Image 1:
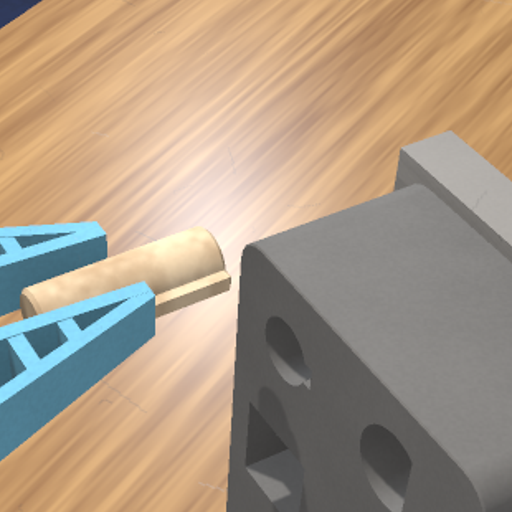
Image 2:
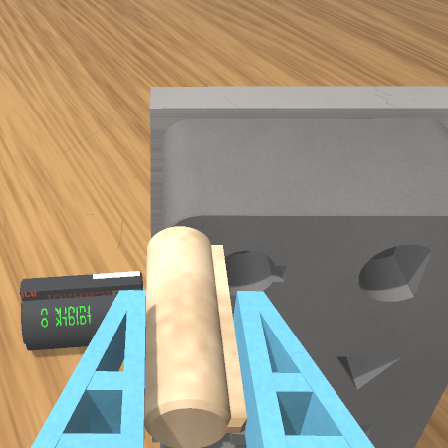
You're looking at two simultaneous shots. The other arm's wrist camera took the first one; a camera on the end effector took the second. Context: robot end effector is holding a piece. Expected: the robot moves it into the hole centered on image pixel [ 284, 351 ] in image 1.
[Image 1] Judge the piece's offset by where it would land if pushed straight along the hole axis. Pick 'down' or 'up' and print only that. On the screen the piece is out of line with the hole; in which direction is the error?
up
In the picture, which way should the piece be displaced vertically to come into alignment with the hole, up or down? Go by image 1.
Down
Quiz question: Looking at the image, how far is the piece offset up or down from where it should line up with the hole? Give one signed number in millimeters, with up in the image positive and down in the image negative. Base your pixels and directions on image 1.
+19.2 mm
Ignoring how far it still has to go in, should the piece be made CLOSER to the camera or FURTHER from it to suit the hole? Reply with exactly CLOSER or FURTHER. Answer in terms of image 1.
FURTHER
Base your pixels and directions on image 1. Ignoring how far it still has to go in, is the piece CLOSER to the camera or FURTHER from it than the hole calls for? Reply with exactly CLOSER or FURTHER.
CLOSER
